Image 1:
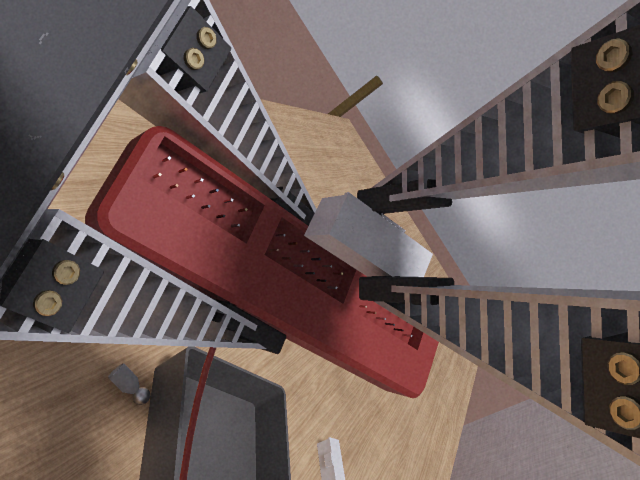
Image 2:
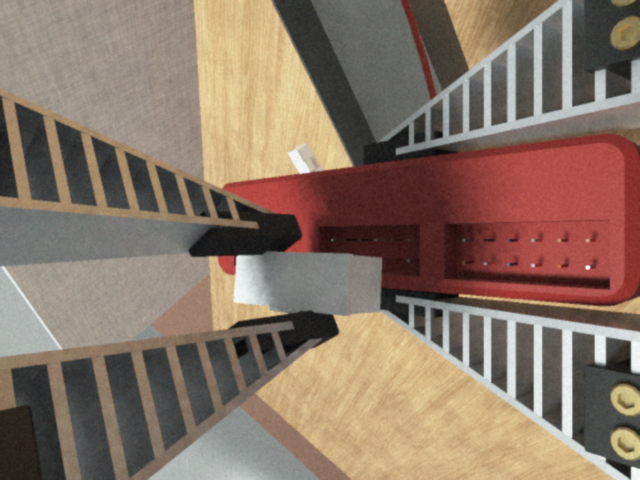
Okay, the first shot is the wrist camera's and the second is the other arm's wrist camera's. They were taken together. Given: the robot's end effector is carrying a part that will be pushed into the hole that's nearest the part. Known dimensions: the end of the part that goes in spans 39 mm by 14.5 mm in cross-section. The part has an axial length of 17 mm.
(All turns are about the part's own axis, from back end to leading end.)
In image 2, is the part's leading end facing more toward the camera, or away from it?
Away
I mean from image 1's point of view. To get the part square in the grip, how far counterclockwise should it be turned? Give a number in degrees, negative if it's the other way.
29
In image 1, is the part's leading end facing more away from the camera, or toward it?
Away
